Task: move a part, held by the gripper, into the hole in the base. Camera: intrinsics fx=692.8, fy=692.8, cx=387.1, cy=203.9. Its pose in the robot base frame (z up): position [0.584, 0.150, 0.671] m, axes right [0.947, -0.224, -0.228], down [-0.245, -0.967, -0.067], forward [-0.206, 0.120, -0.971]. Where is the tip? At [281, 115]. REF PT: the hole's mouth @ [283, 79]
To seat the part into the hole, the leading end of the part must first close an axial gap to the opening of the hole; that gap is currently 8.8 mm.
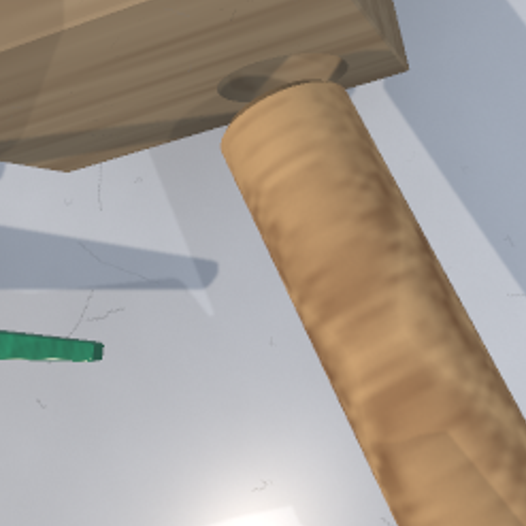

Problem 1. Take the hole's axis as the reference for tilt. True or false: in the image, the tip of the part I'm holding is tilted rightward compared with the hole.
False
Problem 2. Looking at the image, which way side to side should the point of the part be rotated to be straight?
Right
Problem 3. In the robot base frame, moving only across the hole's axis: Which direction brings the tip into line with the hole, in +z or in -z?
-z
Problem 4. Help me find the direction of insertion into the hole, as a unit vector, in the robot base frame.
[0.00, 1.00, 0.00]
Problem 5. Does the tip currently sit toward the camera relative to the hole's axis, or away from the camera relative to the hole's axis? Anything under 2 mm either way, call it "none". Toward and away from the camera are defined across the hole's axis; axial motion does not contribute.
Toward
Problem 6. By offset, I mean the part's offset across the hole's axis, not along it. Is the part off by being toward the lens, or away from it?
Toward the lens, 5.6 mm.
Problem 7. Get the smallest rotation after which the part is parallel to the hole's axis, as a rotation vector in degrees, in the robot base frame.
[6, 0, -16]
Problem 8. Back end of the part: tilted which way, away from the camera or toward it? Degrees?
Toward the camera, 10.8°
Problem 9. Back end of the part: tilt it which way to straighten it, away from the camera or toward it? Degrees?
Away from the camera, 10.8°
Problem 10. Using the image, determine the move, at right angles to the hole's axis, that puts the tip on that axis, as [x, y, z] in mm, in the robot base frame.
[-0.1, 0.0, -5.9]
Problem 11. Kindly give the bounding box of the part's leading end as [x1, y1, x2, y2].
[226, 79, 334, 148]
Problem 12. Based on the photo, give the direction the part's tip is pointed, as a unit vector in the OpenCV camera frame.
[-0.45, -0.85, 0.27]
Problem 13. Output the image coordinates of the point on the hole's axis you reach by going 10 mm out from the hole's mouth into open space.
[293, 127]
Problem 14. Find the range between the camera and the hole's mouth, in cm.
14.3 cm
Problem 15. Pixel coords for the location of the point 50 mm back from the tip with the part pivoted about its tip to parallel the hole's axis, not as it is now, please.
[338, 376]
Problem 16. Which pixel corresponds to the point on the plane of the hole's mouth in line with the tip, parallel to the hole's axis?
[272, 72]
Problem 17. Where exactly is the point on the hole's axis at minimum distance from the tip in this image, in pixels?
[292, 121]
